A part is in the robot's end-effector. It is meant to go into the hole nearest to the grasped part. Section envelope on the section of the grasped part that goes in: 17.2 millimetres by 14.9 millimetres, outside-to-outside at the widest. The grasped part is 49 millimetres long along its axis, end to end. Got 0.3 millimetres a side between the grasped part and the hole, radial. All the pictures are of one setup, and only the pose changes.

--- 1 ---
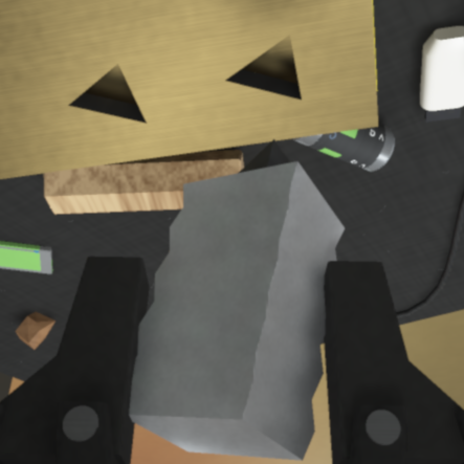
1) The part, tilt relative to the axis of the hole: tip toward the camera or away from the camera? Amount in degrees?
2.1 deg toward
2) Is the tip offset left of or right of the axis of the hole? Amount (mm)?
0.4 mm left
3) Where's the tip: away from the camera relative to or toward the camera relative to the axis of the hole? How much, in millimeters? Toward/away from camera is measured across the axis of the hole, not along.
2.9 mm toward
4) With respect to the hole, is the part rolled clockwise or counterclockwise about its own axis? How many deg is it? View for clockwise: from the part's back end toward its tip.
17.9 deg counterclockwise
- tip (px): (272,172)
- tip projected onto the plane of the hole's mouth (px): (269,62)
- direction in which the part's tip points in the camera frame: [0.20, -0.84, 0.50]

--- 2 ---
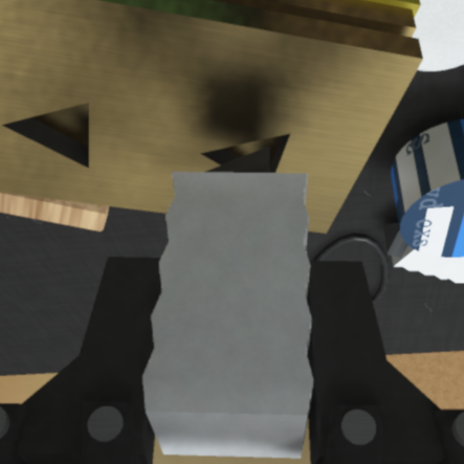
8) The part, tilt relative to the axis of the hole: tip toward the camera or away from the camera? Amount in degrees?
2.3 deg away
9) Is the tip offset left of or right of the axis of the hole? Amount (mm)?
1.8 mm left
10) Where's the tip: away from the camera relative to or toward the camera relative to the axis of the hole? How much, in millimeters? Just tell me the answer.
2.7 mm toward
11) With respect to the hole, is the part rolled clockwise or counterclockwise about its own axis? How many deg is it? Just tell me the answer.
13.2 deg counterclockwise
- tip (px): (243,177)
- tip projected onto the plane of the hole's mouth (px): (243,151)
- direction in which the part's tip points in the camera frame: [0.03, -0.81, 0.59]
